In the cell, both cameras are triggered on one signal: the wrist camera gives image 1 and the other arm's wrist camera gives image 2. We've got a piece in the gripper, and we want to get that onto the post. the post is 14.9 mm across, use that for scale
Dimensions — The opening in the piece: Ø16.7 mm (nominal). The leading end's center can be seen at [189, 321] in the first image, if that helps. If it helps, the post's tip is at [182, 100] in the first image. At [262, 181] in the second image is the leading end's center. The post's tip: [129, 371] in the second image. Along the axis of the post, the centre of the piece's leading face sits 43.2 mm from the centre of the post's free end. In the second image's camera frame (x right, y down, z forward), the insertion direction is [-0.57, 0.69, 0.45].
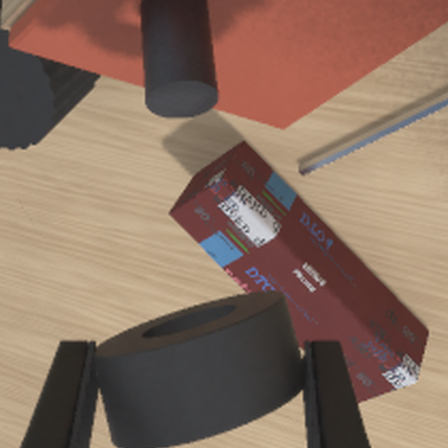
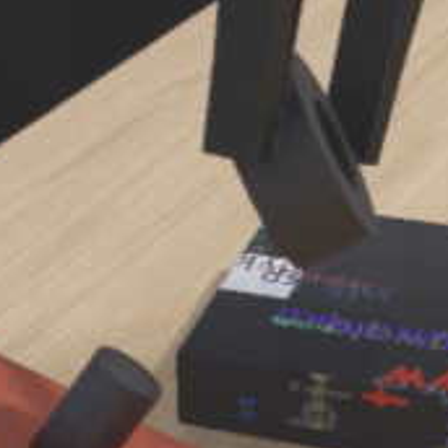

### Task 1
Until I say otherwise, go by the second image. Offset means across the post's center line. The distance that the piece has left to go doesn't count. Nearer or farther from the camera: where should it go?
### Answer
farther
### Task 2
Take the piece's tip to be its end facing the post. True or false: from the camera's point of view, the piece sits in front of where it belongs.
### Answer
True
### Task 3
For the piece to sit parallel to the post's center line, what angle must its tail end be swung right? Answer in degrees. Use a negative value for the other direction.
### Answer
-26.3
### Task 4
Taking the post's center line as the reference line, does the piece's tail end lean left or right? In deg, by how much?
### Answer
26.3 degrees right
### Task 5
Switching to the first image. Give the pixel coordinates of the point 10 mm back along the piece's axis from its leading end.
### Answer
[204, 381]
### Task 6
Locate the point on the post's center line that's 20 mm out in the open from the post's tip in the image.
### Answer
[190, 193]
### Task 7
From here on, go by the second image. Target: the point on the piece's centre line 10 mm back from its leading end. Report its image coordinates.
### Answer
[314, 154]
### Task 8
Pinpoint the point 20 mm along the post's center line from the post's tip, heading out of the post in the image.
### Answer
[191, 287]
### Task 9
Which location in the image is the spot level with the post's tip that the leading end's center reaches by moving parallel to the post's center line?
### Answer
[123, 371]
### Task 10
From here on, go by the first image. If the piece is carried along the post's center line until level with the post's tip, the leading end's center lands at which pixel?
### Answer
[171, 100]
